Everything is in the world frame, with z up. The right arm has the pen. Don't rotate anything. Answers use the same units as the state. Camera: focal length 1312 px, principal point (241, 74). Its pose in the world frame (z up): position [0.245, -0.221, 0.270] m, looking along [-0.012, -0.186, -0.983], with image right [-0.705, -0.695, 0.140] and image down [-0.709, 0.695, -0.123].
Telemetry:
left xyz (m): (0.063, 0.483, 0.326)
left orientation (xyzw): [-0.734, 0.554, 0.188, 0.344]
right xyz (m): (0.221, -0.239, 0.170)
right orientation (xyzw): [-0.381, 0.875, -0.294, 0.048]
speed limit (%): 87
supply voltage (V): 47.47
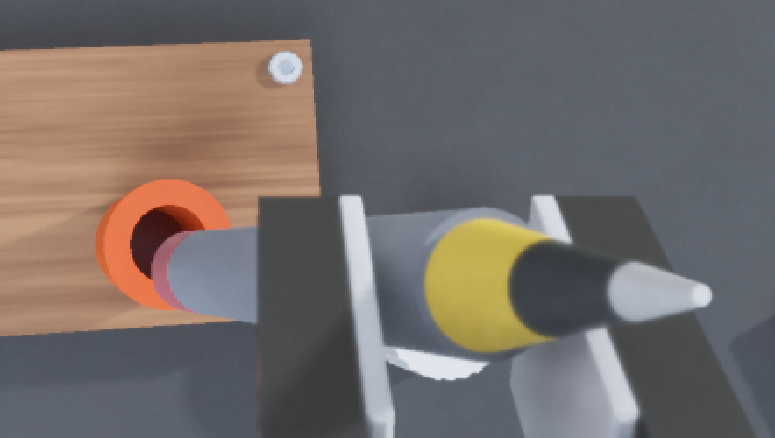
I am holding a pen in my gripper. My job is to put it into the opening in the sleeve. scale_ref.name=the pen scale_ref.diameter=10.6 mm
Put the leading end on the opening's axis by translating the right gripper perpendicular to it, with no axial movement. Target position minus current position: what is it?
(0.003, -0.002, 0.000)
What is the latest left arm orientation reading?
[-0.734, 0.554, 0.188, 0.344]
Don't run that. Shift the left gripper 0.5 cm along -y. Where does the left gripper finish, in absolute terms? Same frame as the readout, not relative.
(0.063, 0.478, 0.326)
